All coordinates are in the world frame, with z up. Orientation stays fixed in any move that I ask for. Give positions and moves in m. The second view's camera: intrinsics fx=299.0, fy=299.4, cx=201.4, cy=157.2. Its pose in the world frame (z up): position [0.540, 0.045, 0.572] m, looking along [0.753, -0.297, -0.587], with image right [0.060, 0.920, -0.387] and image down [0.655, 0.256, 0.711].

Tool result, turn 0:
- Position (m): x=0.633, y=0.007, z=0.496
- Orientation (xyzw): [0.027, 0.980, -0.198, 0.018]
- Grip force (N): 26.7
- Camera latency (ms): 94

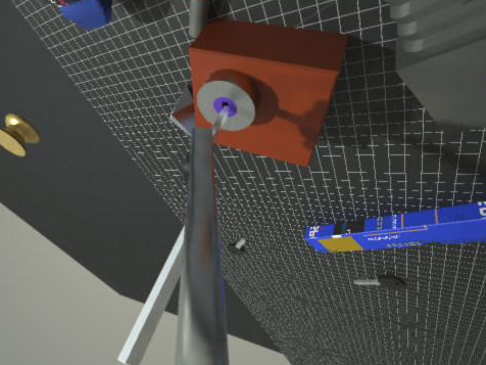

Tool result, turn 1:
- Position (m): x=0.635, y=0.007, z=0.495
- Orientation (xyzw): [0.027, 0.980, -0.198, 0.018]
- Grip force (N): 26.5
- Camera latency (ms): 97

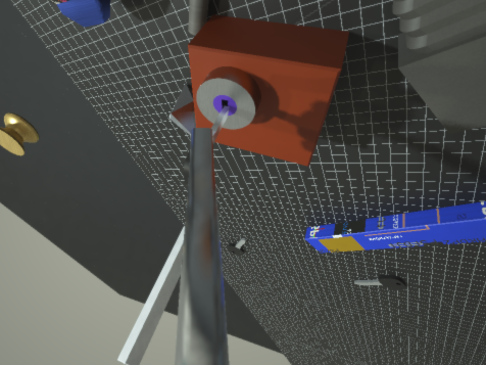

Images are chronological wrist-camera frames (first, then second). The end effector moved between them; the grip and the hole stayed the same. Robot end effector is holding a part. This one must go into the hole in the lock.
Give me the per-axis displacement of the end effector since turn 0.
x=0.002, y=0.000, z=-0.001
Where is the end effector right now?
x=0.635, y=0.007, z=0.495
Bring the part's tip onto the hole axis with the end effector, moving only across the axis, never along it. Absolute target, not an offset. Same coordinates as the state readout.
x=0.635, y=0.005, z=0.495
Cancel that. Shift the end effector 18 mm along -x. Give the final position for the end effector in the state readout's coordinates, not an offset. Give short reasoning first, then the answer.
Now at x=0.635, y=0.007, z=0.495
Move by x=-0.018, y=0.000, z=0.000
x: 0.635 - 0.018 = 0.617
y: 0.007 + 0.000 = 0.007
z: 0.495 + 0.000 = 0.495
=> x=0.617, y=0.007, z=0.495
